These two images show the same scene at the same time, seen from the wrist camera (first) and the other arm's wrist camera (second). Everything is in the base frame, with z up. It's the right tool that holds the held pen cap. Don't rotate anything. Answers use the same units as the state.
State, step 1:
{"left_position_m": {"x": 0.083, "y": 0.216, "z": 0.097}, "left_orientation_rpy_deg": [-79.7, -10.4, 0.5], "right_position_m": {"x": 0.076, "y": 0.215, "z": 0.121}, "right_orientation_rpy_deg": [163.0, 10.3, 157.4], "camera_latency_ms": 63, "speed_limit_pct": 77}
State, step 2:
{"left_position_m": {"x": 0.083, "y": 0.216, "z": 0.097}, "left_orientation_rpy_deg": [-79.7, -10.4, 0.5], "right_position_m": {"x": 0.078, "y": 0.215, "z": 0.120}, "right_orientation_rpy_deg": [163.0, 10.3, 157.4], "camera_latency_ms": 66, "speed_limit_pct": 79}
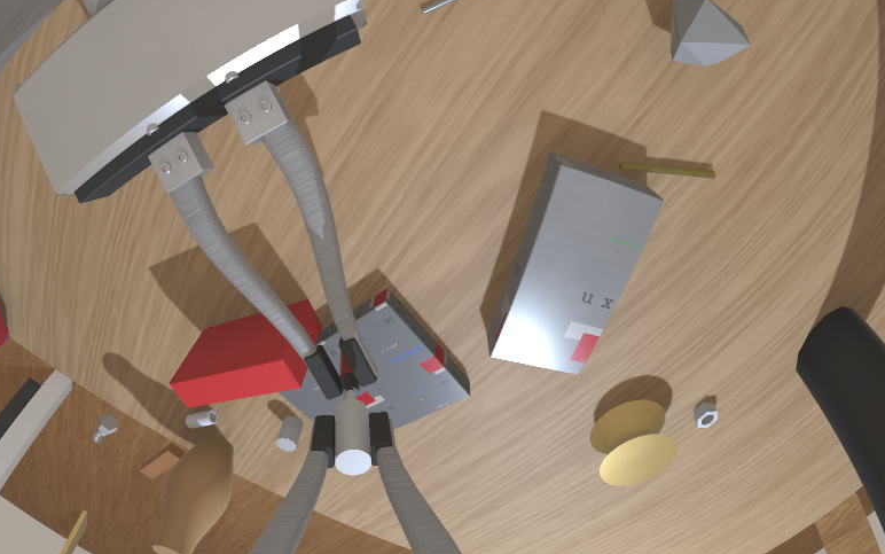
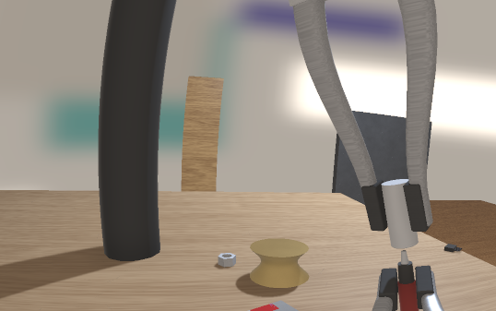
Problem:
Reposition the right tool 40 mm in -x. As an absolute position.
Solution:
{"x": 0.038, "y": 0.215, "z": 0.120}
